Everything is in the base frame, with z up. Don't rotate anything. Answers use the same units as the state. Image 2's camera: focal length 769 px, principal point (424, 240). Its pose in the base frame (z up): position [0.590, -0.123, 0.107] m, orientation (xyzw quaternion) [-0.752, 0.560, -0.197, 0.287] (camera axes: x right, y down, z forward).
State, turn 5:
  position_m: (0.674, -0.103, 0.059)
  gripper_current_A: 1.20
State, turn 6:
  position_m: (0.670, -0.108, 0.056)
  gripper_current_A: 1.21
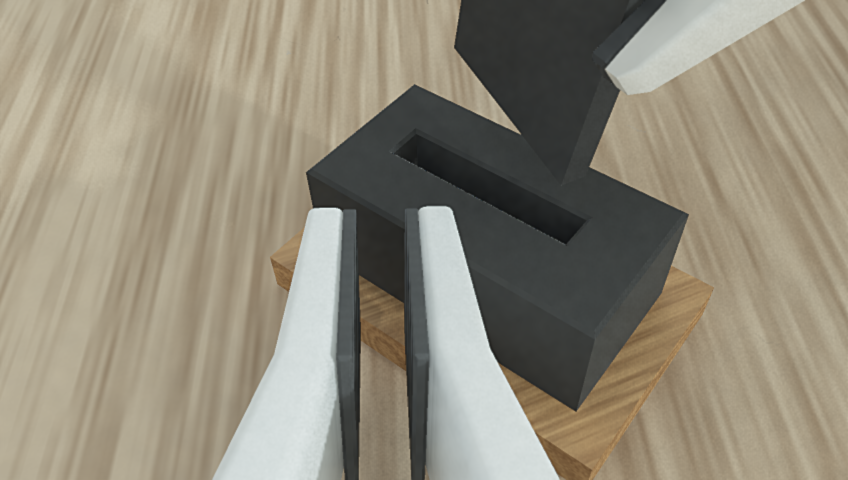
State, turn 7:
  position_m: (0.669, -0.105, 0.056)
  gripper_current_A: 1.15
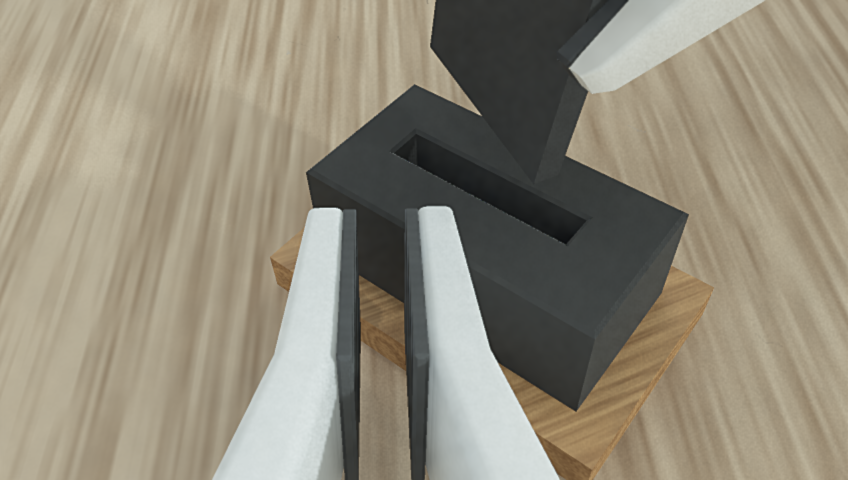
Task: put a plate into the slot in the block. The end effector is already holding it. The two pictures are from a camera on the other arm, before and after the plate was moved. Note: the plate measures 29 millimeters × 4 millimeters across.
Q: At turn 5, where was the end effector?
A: (0.674, -0.103, 0.059)
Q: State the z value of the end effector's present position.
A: 0.056 m
